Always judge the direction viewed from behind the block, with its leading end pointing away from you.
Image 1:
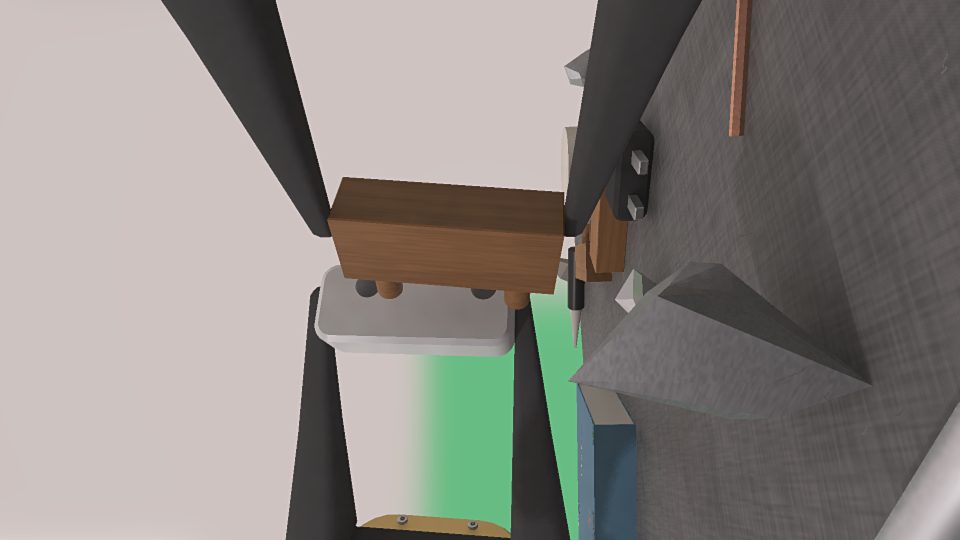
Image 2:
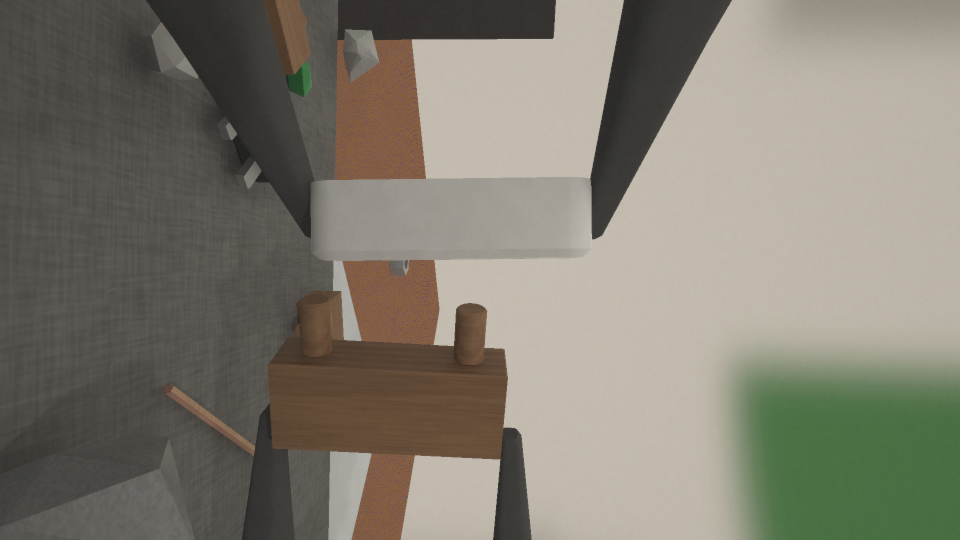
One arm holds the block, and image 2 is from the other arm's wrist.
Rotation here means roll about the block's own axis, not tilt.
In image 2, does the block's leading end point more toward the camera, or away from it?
toward
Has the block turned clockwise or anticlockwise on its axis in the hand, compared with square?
clockwise
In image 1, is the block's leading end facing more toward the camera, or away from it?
away
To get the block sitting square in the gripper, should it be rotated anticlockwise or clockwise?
anticlockwise
